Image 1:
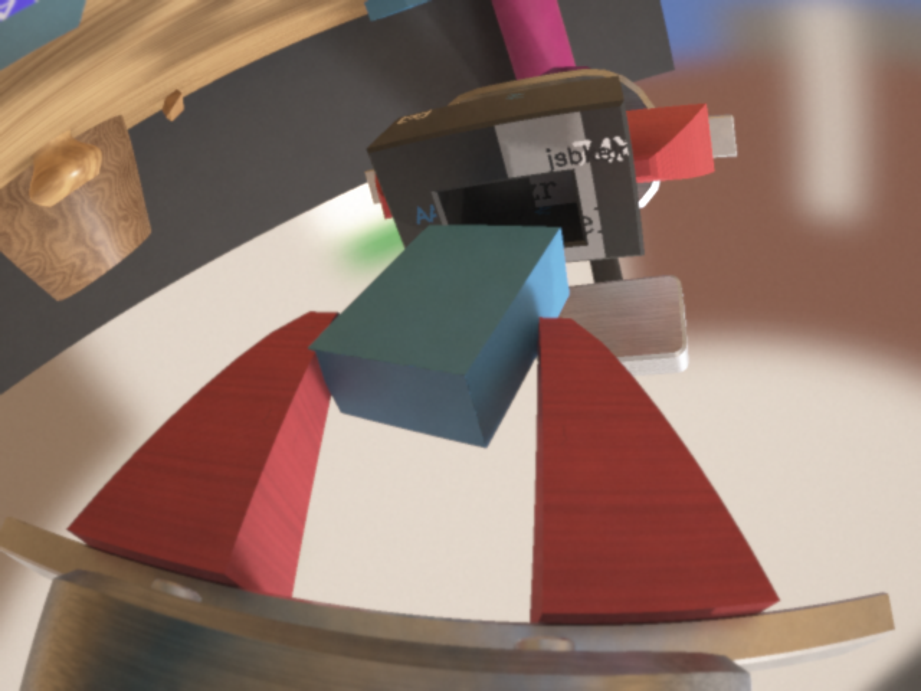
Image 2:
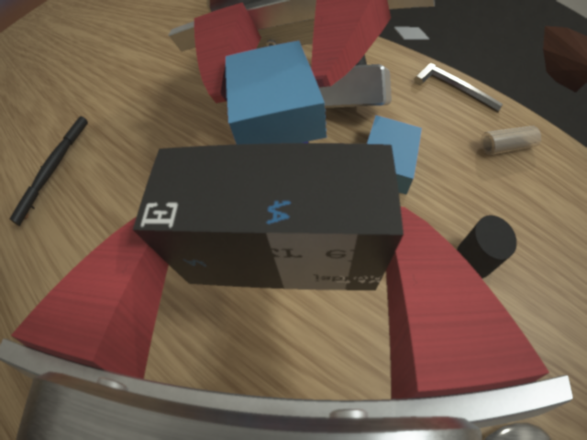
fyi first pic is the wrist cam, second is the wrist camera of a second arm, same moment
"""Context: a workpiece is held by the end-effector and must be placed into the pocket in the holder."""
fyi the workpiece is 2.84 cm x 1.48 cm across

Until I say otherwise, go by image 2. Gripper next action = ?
Swing the workpiece's back end 12° right and 5° toward the camera, pivoting on its leading end. Turn it 3° counterclockwise, as seen from its back end. Then push it straight in.
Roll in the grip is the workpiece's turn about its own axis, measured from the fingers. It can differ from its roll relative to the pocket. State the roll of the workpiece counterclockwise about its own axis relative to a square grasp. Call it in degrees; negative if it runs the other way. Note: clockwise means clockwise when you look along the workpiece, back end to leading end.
12
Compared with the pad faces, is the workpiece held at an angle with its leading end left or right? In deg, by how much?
Right, 21°
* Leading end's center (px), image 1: (498, 258)
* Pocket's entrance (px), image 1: (510, 217)
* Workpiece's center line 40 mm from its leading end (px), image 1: (394, 395)
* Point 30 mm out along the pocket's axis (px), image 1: (486, 294)
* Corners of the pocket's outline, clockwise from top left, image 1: (435, 194), (570, 173), (584, 242), (457, 257)
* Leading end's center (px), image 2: (280, 130)
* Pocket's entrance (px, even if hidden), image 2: (275, 176)
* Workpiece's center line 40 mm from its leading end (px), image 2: (265, 64)
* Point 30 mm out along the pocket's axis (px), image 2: (283, 103)
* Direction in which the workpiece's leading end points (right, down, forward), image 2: [0.17, 0.83, -0.53]
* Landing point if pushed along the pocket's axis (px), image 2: (275, 175)
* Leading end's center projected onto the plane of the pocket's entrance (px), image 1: (510, 218)
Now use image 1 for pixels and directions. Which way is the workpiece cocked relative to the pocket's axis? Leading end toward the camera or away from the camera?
Toward
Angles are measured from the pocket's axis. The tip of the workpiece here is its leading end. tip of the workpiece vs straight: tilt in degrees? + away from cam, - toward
-4°
